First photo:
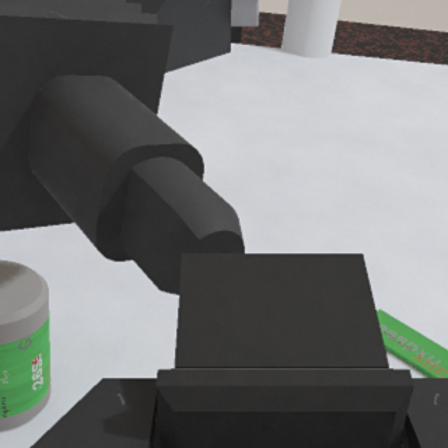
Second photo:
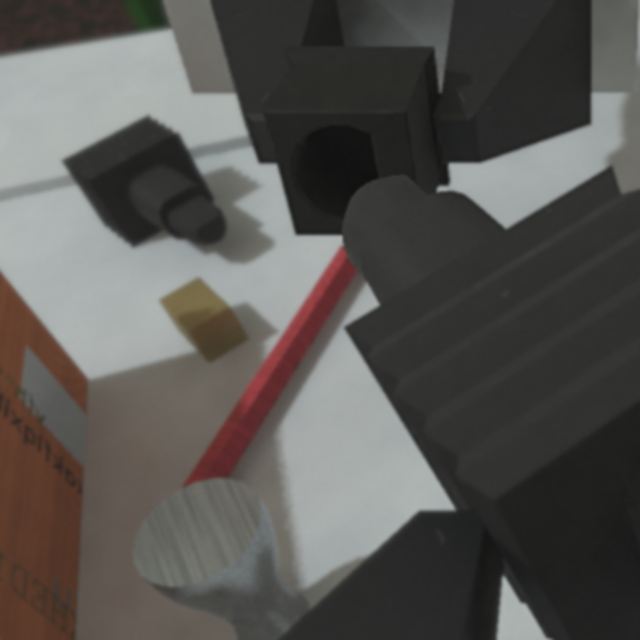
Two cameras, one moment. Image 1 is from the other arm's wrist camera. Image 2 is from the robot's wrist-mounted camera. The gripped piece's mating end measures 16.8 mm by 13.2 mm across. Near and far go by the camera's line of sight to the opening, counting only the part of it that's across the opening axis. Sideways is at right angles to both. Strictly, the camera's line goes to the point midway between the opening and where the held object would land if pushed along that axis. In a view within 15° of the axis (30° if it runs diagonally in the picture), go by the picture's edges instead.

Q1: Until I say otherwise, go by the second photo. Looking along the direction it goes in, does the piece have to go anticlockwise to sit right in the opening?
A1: No
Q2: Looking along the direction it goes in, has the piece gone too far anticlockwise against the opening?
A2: Yes
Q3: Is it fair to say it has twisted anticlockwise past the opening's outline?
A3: Yes
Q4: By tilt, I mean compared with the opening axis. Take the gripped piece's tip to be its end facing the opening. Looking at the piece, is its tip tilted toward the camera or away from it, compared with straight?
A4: away
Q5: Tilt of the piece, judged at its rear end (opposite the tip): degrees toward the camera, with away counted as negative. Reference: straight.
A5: 18°
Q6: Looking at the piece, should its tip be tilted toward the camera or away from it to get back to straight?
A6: toward
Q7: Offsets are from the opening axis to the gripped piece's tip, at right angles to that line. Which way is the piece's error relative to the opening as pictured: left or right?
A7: Right
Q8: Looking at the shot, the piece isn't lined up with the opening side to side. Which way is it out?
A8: Right
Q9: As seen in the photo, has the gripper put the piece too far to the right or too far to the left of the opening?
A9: It has put it too far to the right.
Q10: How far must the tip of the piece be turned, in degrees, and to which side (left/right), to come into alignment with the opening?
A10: 29 degrees, right
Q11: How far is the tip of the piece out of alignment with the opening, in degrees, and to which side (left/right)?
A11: 29 degrees, left
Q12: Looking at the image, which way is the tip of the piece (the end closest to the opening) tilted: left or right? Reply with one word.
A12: left
